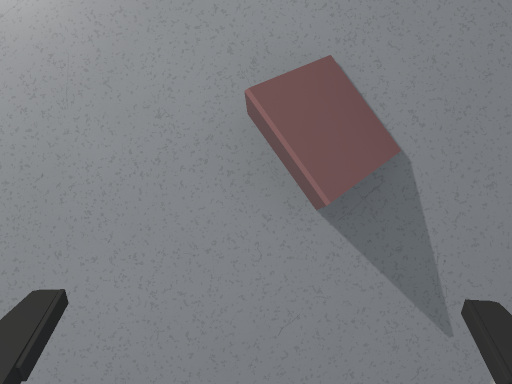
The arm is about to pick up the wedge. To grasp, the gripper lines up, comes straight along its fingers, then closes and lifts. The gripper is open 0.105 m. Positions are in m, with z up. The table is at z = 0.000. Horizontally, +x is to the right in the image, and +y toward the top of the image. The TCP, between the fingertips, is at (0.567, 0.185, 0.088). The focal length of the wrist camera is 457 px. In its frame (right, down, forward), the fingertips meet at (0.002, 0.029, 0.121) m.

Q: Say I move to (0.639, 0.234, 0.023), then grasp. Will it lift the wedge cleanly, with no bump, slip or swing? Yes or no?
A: No
